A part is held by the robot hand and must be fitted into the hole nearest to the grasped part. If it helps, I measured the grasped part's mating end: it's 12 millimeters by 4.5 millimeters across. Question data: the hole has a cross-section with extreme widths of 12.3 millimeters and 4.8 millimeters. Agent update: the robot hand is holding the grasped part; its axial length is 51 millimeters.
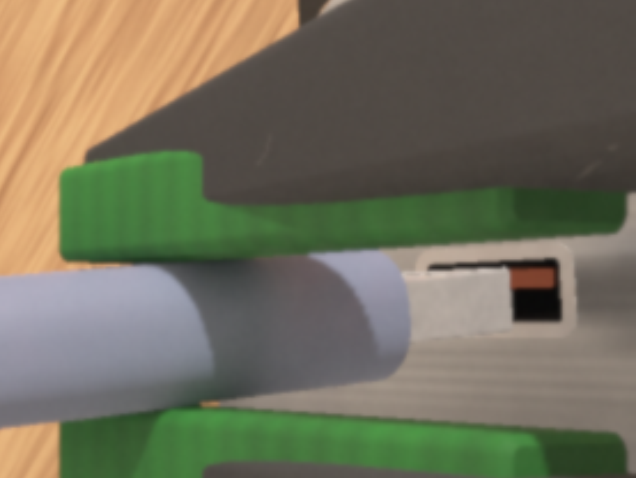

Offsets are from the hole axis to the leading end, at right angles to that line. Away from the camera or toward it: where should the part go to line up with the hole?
Away from it
